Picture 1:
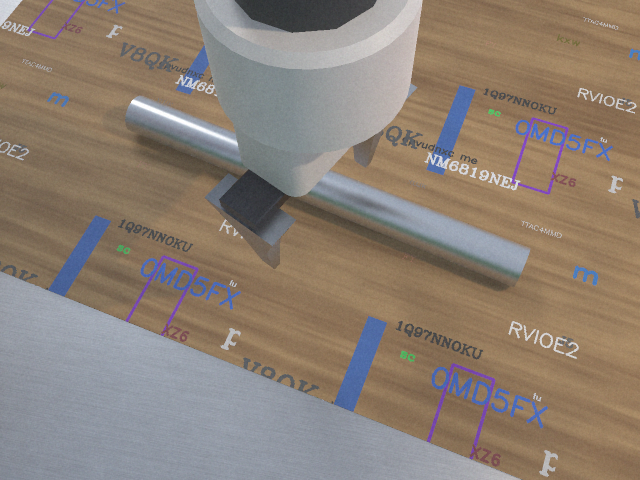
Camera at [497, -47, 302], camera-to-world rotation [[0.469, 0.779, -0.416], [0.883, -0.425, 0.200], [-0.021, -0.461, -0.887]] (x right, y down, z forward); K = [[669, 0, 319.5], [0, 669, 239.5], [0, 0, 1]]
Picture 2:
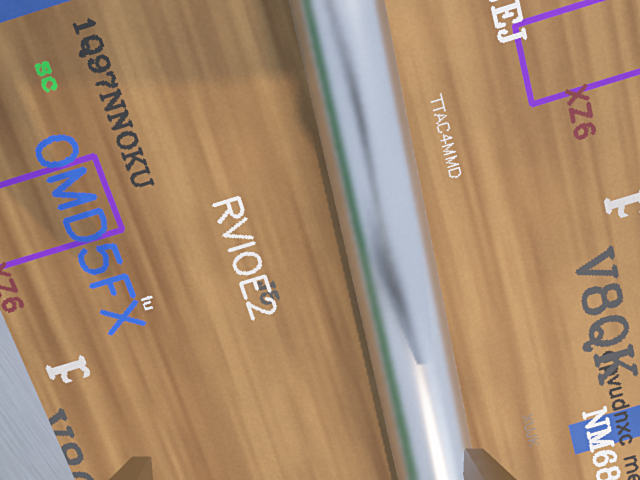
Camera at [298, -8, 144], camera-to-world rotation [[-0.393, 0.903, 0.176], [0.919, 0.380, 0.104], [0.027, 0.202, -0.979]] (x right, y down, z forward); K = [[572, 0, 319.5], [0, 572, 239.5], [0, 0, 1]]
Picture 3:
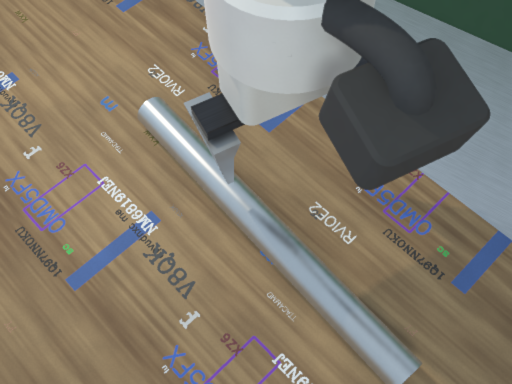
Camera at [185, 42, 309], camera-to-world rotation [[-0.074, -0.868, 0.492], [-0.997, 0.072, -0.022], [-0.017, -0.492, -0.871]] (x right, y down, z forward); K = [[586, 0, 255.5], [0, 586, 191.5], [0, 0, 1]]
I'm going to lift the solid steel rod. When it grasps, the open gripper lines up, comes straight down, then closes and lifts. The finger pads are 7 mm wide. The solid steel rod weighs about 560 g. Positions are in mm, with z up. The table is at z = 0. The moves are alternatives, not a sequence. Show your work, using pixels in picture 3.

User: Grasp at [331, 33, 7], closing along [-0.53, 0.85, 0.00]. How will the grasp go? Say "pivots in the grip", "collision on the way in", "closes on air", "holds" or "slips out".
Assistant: Open fingertips: [216, 260] and [304, 200]
Their height above the table: 7 mm
Way in: clear.
The fingers overlap it by 14 mm from their tips.
Width at the pads: 20 mm
Once gripped, the pads press on it about 5° from head-on.
Weight: about 560 g
Center of mass: [263, 226], 1 mm horizontally from the middle of where it's gripped
The pads can hold that.
Answer: holds

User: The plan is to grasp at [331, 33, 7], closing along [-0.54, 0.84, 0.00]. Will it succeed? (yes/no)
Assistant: Open fingertips: [216, 260] and [304, 199]
Their height above the table: 7 mm
Way in: clear.
The fingers overlap it by 13 mm from their tips.
Width at the pads: 20 mm
Once gripped, the pads press on it head-on.
Weight: about 560 g
Center of mass: [263, 226], 1 mm horizontally from the middle of where it's gripped
The pads can hold that.
Answer: yes

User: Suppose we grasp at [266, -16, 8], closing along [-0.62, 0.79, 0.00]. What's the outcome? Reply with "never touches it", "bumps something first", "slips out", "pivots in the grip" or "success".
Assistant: Open fingertips: [322, 377] and [405, 295]
Their height above the table: 8 mm
Way in: clear.
The fingers overlap it by 13 mm from their tips.
Width at the pads: 20 mm
Once gripped, the pads press on it head-on.
Weight: about 560 g
Center of mass: [263, 226], 81 mm horizontally from the middle of where it's gripped
That's more twist than the pads can resist.
Answer: pivots in the grip
